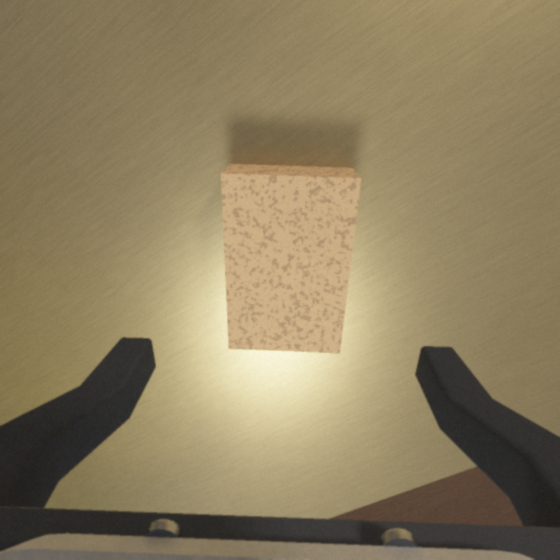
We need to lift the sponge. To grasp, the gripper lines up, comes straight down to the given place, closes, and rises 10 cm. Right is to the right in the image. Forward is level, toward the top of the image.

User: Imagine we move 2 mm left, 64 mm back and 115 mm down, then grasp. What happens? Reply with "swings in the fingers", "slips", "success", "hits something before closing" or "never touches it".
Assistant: success
